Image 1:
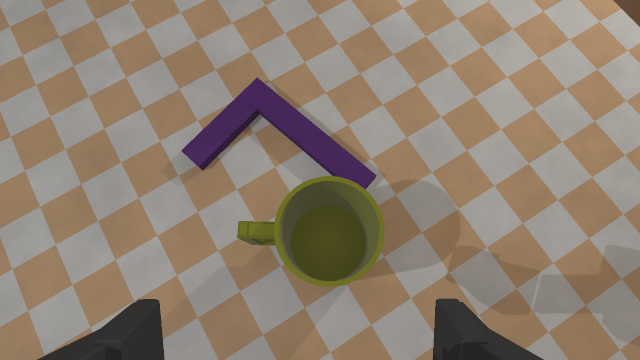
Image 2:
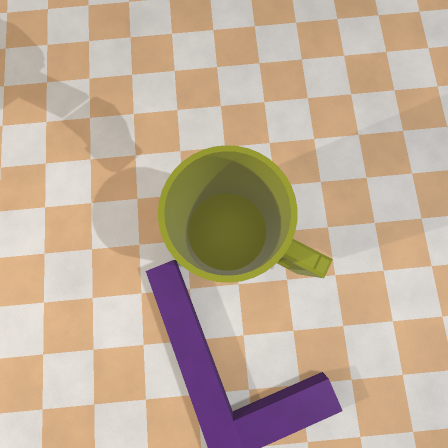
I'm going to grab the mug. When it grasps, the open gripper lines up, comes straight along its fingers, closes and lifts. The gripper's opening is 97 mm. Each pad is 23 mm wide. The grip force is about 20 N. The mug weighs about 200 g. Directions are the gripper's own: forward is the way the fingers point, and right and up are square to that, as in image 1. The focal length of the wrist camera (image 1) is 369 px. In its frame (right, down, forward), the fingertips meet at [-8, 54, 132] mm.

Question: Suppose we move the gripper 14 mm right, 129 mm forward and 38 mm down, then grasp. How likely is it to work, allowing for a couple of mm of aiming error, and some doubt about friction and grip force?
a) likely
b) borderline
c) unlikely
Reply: b

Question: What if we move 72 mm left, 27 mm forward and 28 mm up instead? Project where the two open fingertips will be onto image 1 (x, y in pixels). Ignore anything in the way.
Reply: [14, 233] and [244, 232]

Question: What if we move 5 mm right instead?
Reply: [177, 332] and [448, 331]

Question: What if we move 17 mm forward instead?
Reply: [180, 308] and [421, 307]

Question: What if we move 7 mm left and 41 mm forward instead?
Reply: [186, 281] and [393, 281]

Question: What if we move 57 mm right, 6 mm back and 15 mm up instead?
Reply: [319, 299] and [611, 299]
